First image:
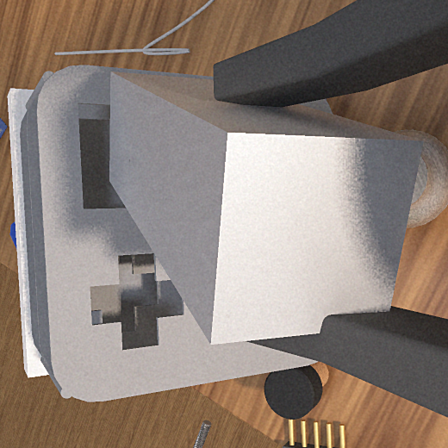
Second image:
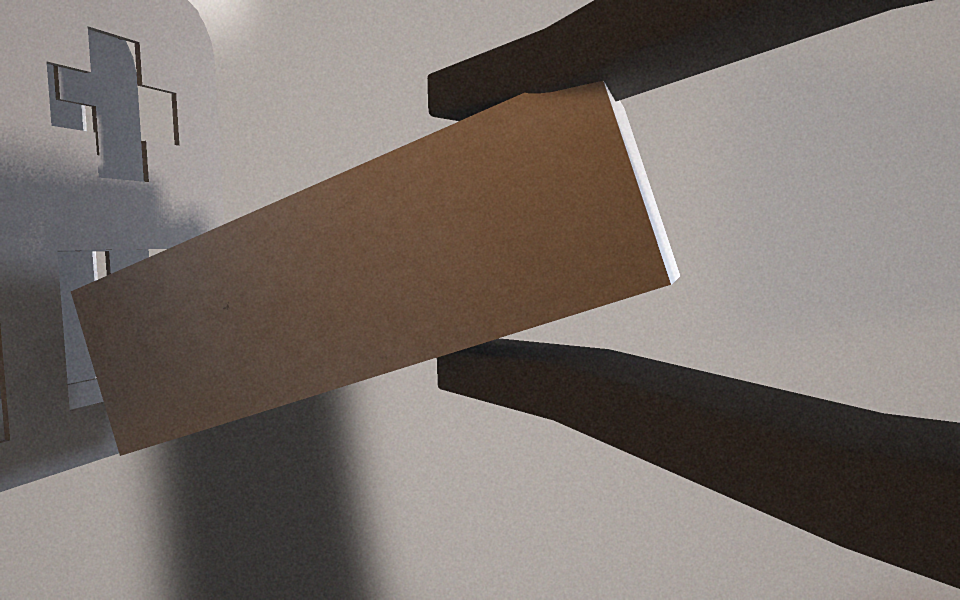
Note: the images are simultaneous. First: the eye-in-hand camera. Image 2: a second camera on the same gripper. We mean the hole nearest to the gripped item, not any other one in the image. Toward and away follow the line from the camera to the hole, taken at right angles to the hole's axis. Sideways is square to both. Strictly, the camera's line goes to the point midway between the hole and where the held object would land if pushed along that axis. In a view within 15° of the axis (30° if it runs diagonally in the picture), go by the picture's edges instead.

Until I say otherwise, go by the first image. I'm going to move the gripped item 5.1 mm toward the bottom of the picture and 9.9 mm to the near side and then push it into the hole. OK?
Not yet. Swing the gripped item's rear end 14° toward the top of the picture and 12° to the far side, pivoting on its tip. Then make that move, and guide it straight in.
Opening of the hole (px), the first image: x=132, y=157
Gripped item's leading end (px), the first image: x=163, y=130
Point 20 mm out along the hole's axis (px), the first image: x=147, y=151
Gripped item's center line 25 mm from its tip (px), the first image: x=180, y=142
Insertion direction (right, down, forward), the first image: [-0.46, -0.06, 0.88]
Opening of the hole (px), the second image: x=134, y=322
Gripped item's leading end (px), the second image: x=161, y=360
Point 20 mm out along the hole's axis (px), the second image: x=188, y=324
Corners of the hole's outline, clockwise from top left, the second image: x=57, y=250, x=188, y=248, x=196, y=380, x=69, y=411
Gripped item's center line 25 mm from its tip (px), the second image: x=237, y=332
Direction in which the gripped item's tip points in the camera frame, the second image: [-0.90, 0.30, 0.33]
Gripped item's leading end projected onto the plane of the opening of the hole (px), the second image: x=113, y=357
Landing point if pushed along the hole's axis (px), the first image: x=149, y=136
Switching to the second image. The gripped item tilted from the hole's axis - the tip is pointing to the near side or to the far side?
Near side
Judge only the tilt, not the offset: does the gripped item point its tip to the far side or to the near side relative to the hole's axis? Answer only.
Near side
